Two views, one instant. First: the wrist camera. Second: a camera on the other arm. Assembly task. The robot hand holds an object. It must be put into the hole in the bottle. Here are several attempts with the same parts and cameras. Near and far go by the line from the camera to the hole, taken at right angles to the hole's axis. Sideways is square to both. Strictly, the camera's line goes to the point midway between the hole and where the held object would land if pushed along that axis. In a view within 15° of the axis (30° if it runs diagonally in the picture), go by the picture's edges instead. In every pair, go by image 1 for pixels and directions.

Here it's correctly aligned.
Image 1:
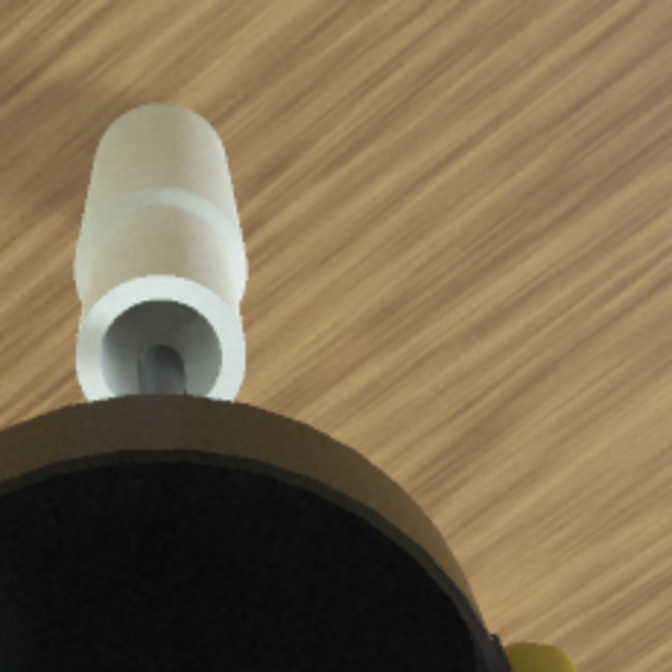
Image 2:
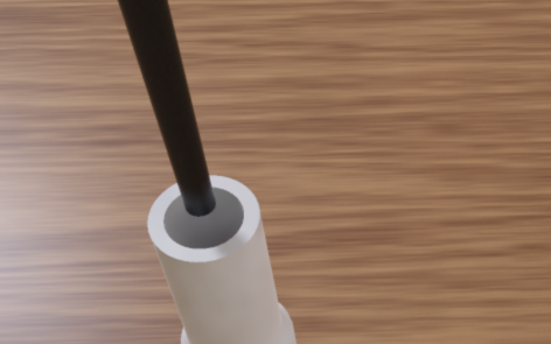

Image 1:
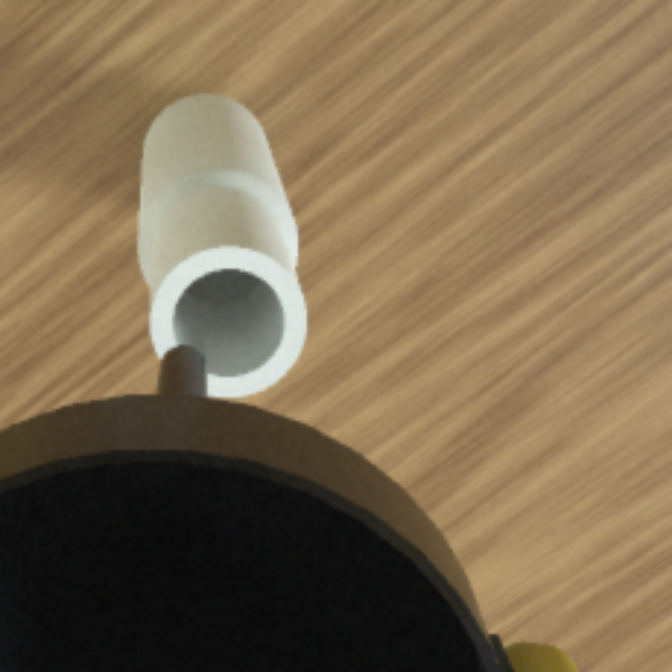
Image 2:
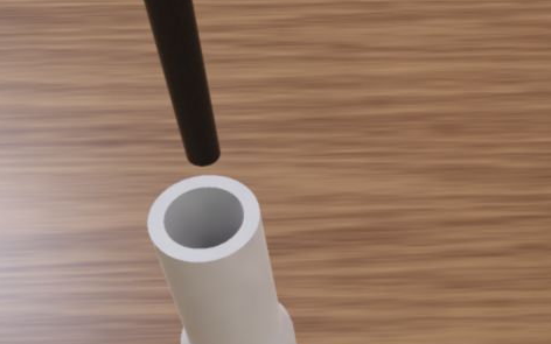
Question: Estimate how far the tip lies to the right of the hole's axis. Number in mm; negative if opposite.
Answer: -5.8
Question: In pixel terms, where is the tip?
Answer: (183, 367)
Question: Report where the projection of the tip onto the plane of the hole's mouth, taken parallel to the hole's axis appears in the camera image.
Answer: (181, 316)
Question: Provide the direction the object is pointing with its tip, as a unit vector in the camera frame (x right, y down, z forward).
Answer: [0.03, -0.34, 0.94]

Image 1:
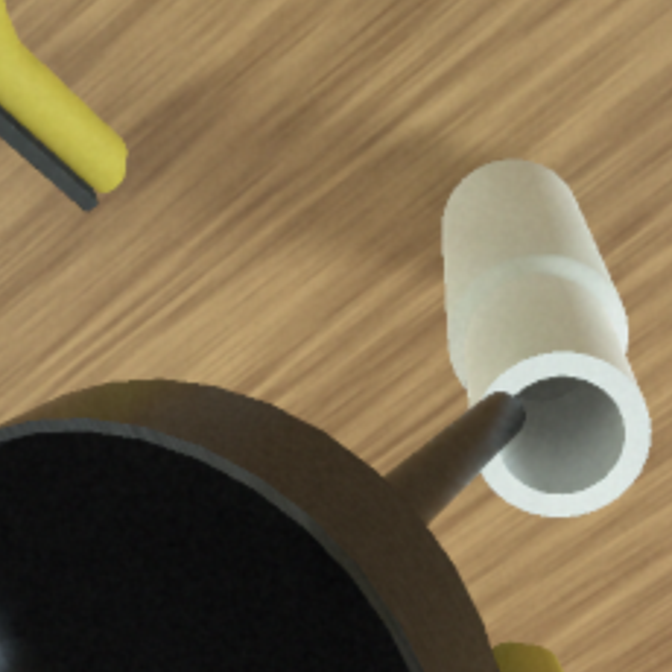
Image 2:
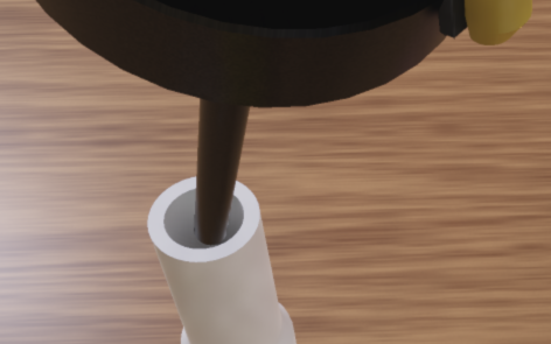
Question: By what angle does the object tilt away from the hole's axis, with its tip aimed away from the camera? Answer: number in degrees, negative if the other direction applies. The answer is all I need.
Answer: +6.4
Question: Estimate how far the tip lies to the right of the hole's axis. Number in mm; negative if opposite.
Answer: -5.8
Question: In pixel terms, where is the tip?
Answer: (501, 414)
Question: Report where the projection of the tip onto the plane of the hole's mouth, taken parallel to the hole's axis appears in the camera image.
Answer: (499, 398)
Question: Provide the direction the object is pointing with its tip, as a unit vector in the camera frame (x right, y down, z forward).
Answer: [0.46, -0.26, 0.85]

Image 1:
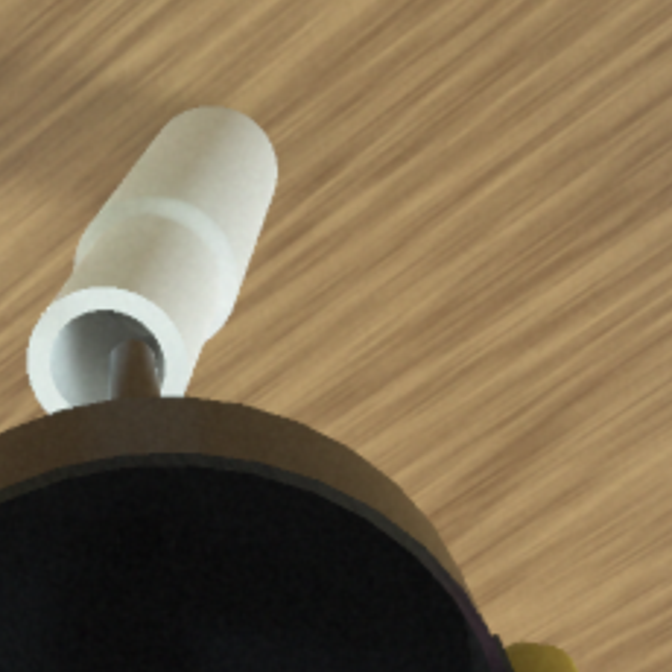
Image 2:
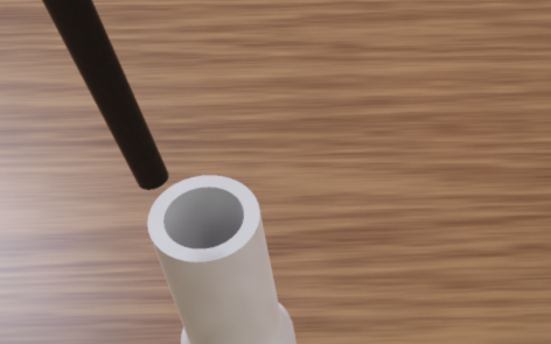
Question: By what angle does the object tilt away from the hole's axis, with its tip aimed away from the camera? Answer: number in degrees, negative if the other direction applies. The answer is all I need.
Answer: +5.0
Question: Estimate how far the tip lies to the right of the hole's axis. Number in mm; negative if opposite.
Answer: +2.3
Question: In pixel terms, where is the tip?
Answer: (132, 362)
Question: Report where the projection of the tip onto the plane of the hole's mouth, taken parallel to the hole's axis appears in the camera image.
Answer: (146, 333)
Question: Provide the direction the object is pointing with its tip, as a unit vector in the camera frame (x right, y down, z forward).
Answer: [-0.04, -0.34, 0.94]
